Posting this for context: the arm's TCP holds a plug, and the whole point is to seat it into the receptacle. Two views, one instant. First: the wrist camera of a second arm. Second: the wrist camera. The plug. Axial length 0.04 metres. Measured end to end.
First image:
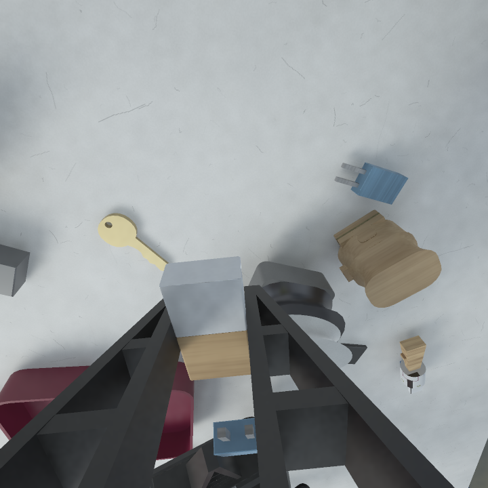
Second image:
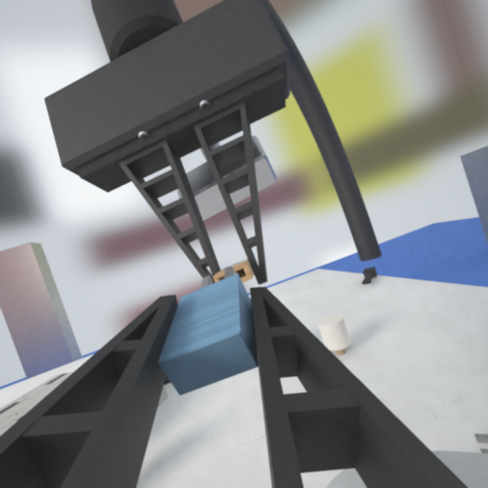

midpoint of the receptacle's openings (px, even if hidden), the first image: (221, 363)
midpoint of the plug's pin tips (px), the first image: (235, 431)
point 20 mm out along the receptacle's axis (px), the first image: (230, 405)
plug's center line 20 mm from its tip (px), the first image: (239, 436)
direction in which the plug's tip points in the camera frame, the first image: [-0.07, -0.62, -0.78]
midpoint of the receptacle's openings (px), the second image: (232, 277)
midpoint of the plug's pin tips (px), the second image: (218, 274)
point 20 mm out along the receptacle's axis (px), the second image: (224, 286)
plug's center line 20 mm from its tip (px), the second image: (215, 308)
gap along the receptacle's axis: 25.3 mm
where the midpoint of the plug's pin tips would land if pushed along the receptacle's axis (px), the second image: (229, 266)
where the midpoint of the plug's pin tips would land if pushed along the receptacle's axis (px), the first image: (224, 380)
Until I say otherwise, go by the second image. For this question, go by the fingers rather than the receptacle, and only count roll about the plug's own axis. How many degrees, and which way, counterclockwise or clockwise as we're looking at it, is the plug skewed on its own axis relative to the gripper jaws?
19 degrees counterclockwise
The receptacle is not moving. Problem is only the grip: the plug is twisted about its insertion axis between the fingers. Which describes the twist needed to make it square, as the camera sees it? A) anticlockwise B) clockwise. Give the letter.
B
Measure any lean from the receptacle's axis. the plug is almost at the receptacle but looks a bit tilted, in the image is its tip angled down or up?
its tip is angled up.
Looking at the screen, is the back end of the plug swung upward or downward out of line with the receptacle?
downward
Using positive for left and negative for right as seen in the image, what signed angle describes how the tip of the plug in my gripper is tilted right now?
7°
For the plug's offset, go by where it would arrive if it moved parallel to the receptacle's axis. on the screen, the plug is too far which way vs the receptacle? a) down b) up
b
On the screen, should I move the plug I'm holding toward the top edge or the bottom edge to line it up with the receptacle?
bottom
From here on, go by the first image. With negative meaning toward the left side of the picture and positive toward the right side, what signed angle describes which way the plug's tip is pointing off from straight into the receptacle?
-3°
